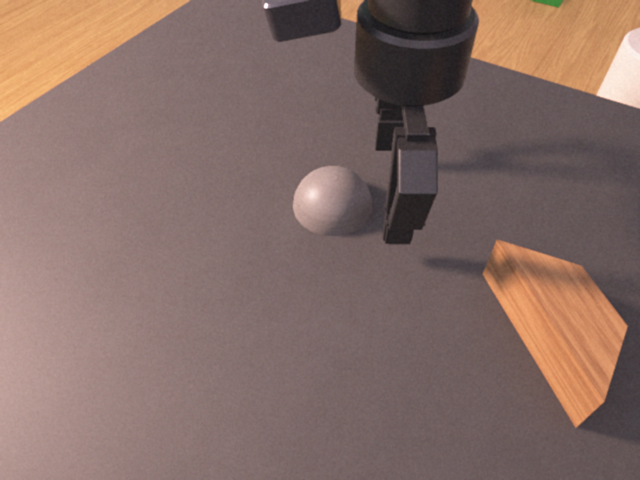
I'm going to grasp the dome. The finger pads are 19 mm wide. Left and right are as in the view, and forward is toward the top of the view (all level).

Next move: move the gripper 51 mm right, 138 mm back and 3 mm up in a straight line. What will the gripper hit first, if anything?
Nothing
